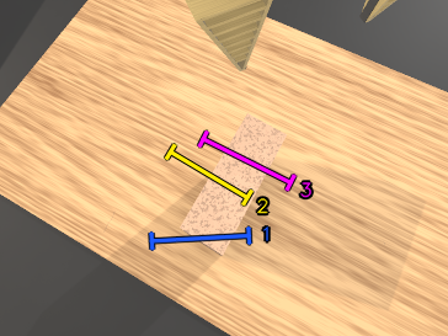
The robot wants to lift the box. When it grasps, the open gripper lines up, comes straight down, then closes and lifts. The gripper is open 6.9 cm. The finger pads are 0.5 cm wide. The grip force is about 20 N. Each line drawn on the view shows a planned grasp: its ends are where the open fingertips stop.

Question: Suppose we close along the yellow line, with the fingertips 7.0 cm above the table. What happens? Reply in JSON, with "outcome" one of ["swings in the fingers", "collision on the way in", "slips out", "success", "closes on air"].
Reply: {"outcome": "collision on the way in"}
